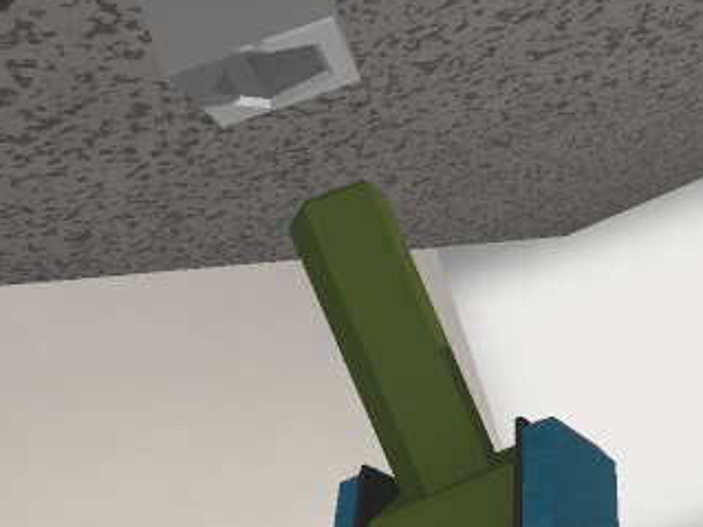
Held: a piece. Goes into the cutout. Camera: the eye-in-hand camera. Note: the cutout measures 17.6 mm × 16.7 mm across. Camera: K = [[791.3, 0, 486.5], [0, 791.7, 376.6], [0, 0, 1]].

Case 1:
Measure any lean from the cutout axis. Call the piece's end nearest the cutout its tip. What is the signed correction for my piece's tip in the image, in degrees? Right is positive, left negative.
5°
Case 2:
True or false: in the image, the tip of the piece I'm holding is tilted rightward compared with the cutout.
False
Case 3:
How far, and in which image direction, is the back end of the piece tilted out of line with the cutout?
5° to the right
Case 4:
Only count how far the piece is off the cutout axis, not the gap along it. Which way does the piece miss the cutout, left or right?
right
